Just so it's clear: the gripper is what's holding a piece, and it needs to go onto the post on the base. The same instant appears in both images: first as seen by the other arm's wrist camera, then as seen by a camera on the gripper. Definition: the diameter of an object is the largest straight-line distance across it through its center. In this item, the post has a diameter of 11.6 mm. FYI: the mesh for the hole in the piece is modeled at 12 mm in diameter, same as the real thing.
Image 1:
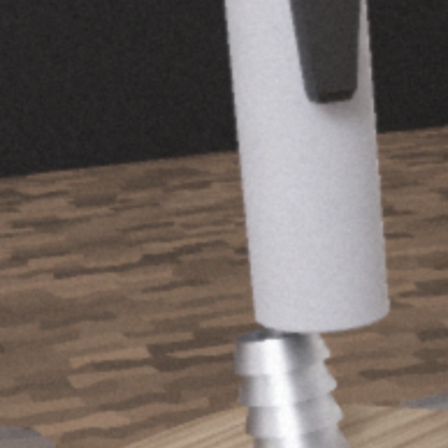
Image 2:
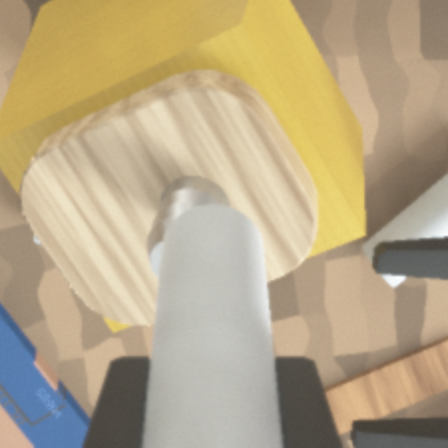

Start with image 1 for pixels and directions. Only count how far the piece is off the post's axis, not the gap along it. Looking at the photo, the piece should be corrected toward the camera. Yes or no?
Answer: No
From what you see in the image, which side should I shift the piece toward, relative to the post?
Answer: The left
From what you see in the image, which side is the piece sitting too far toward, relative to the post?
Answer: The right
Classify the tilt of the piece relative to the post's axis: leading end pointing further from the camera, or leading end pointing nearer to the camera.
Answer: Further
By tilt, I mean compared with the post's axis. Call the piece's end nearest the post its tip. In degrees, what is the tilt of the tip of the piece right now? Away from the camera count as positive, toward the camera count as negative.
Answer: +7°
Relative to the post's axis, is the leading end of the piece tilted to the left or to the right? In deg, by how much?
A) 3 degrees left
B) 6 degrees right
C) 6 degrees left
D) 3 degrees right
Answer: C
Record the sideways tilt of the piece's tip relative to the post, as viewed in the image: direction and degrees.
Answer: Left, 6°
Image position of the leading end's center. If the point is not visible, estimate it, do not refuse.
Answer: [321, 314]
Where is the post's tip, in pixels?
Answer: [274, 332]
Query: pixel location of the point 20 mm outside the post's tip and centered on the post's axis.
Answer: [239, 165]
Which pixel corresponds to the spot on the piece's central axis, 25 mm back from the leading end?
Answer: [302, 94]
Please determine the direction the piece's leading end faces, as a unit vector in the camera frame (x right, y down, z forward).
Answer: [0.12, 0.98, 0.17]
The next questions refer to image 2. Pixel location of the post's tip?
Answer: [179, 263]
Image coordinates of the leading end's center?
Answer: [212, 249]
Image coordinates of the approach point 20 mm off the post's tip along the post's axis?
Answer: [152, 363]
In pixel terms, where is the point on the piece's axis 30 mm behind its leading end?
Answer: [212, 398]
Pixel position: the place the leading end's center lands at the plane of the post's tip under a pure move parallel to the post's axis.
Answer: [214, 241]
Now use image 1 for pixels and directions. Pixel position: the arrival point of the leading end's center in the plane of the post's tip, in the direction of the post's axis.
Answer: [324, 330]
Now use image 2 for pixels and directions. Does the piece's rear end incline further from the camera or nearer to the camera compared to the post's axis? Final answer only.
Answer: Nearer
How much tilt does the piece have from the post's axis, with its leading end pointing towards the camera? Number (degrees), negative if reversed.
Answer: -6
